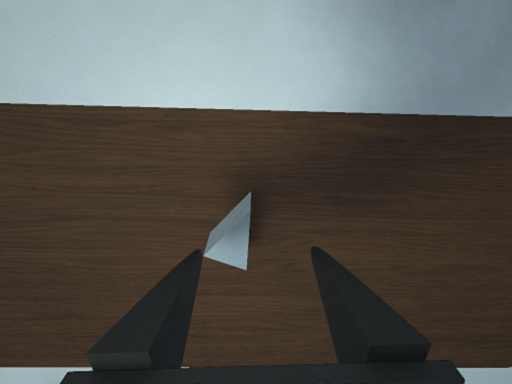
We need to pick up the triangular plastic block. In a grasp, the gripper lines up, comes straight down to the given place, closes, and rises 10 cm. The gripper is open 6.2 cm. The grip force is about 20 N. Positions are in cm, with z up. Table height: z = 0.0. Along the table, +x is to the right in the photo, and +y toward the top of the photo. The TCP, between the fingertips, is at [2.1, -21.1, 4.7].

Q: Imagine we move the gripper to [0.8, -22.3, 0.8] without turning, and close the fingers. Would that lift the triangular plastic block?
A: Yes.

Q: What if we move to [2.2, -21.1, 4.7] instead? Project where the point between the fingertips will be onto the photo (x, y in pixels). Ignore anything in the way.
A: [257, 252]

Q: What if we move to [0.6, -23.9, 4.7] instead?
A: [231, 290]

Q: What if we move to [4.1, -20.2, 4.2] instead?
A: [290, 233]

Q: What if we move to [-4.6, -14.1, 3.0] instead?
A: [126, 121]
